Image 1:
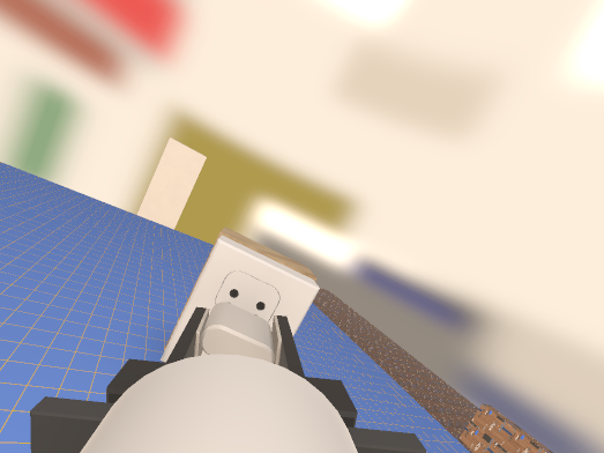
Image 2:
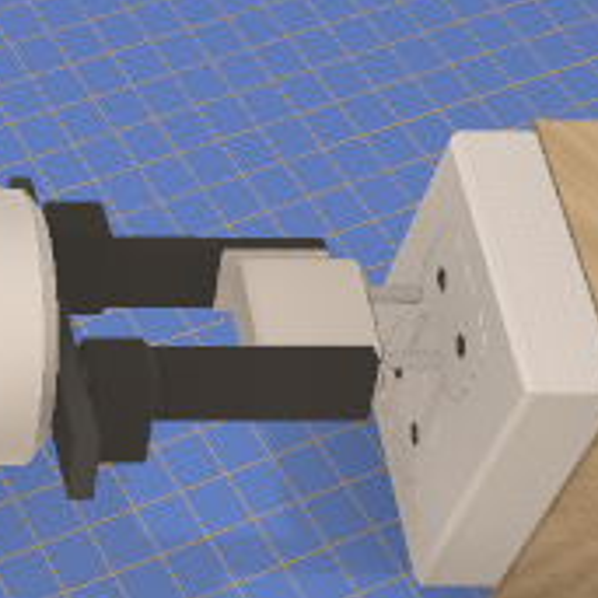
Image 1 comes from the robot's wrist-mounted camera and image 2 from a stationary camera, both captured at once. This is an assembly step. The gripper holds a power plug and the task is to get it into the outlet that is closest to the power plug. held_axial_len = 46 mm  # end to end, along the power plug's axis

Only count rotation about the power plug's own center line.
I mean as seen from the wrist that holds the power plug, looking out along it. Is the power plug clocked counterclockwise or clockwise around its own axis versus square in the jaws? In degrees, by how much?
clockwise, 20 deg

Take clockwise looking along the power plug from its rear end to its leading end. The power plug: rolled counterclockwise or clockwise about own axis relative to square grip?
clockwise

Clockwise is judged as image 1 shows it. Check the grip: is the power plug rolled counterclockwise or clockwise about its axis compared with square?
clockwise

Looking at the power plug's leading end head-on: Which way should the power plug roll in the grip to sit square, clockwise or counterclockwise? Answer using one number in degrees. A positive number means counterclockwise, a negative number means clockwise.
-20

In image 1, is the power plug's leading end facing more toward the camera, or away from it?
away
